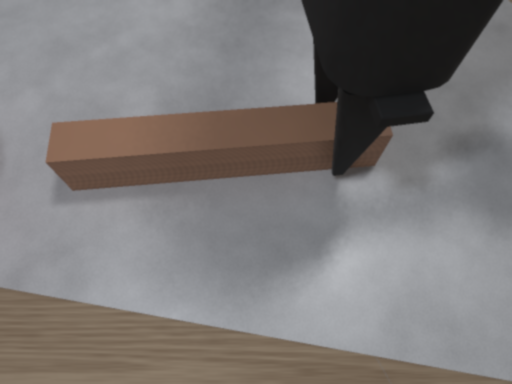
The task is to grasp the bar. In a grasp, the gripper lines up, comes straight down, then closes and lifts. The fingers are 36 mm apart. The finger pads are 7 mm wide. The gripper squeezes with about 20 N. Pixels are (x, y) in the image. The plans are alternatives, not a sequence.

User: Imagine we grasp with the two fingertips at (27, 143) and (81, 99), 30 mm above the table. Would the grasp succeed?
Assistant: No

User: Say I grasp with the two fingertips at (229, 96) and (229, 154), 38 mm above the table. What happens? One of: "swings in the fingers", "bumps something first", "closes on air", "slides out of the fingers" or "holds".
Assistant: closes on air

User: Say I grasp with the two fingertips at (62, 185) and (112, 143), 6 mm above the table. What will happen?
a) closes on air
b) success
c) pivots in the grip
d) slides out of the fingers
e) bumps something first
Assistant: e
